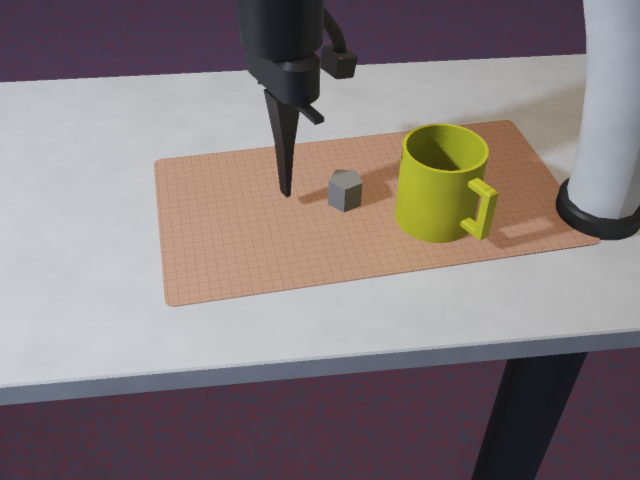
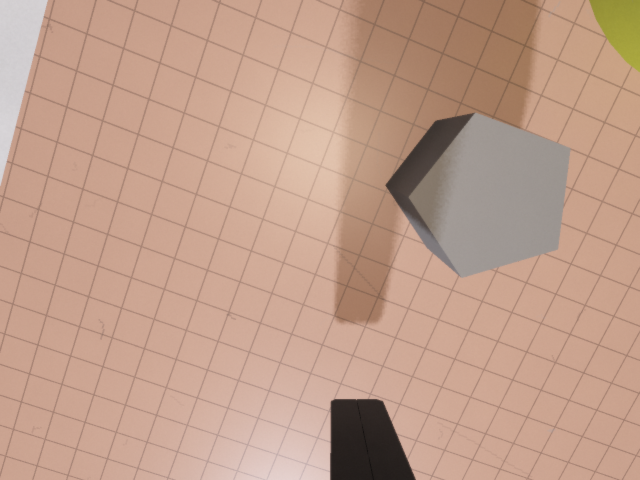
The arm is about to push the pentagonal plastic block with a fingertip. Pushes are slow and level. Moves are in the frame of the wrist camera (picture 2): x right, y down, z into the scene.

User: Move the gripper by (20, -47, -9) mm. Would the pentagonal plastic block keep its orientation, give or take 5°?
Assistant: Yes

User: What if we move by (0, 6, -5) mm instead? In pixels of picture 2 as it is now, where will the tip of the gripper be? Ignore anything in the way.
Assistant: (357, 434)

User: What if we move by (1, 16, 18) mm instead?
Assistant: (353, 435)
